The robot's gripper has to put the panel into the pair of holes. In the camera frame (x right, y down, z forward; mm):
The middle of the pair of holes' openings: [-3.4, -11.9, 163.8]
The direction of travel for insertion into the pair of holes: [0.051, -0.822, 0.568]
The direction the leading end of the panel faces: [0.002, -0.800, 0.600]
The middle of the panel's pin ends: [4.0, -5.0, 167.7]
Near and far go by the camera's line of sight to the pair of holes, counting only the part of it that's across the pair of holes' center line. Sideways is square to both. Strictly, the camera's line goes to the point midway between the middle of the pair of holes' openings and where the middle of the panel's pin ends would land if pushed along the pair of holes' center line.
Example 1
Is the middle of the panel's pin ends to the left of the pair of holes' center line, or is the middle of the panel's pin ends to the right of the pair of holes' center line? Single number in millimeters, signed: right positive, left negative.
7.8
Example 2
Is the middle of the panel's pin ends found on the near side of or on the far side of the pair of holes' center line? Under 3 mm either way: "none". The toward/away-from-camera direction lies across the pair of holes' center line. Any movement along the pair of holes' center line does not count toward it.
Far side
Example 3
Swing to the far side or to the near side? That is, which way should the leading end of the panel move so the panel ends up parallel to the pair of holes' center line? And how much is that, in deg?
Near side, 2 degrees
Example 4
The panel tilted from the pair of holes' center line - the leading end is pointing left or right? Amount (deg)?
Left, 3 degrees
